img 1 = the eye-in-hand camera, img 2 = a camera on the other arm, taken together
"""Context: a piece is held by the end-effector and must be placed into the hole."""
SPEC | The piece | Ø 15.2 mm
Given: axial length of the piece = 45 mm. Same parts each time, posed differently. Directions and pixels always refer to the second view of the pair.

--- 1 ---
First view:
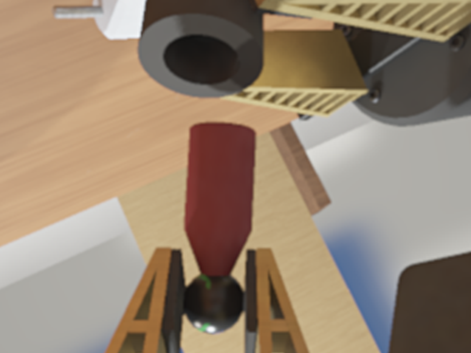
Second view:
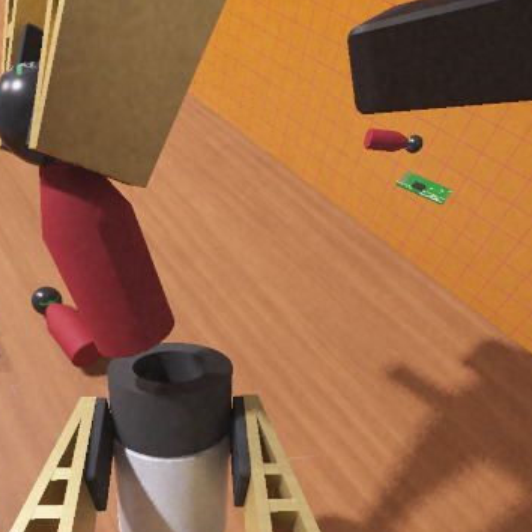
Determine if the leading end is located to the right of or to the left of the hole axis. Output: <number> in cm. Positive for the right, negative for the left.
-0.65
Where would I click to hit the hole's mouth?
(170, 365)
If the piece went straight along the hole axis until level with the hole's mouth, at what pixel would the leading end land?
(139, 386)
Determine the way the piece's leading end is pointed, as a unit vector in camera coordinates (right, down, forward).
[0.26, 0.82, 0.51]

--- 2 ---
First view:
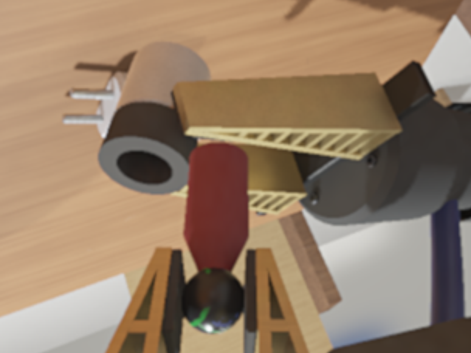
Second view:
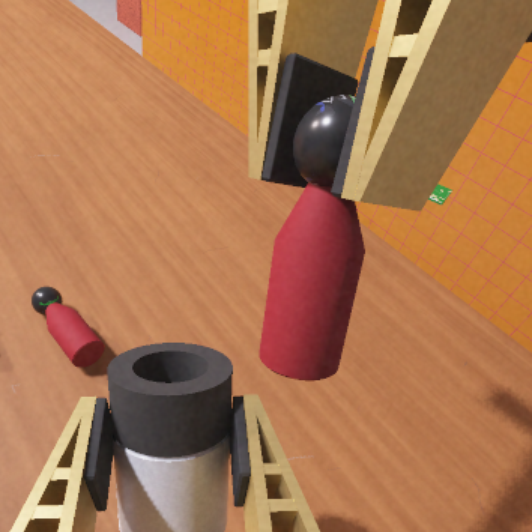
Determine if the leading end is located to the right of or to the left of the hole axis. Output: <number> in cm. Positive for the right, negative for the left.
+2.58
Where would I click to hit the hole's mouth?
(170, 365)
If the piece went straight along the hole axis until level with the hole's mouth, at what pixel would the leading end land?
(295, 389)
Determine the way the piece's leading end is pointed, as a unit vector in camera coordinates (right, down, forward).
[-0.08, 0.90, 0.43]

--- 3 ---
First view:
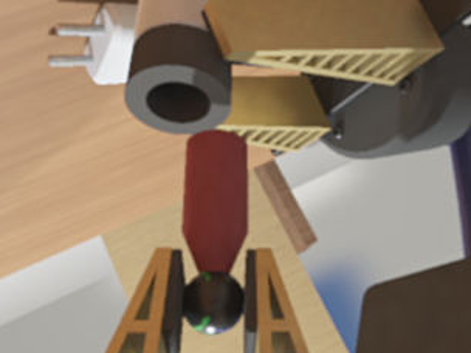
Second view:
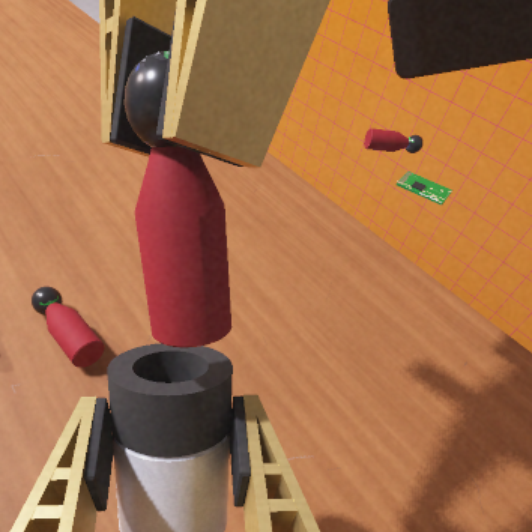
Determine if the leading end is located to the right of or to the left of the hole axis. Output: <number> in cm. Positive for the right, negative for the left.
+0.43
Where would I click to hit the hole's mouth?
(170, 365)
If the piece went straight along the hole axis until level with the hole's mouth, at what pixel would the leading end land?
(192, 384)
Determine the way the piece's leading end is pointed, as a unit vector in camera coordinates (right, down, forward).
[0.07, 0.90, 0.42]
